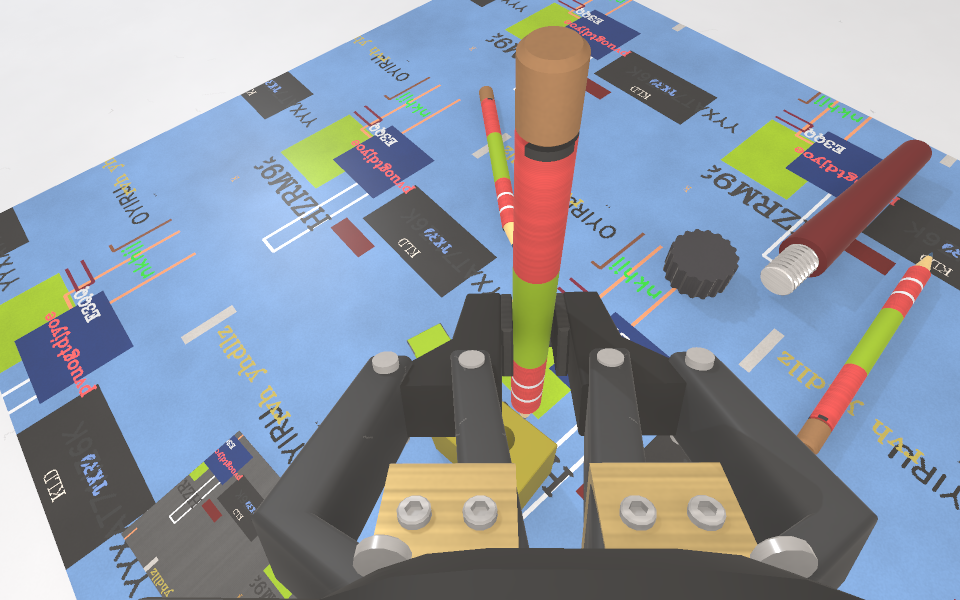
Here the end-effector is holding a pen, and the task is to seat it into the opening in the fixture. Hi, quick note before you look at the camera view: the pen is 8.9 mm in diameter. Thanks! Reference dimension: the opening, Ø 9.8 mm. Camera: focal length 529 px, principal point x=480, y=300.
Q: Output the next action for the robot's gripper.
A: Shift the pen 7.8 mm left and 2.6 mm to the near side. Then push it straight in.
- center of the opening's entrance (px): x=500, y=438
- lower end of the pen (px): x=524, y=418
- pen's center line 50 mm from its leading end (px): x=530, y=345
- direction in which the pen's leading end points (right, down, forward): [0.04, 0.54, 0.84]
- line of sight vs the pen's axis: 20 degrees
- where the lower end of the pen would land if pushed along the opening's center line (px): x=523, y=432
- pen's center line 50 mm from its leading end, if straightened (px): x=529, y=345
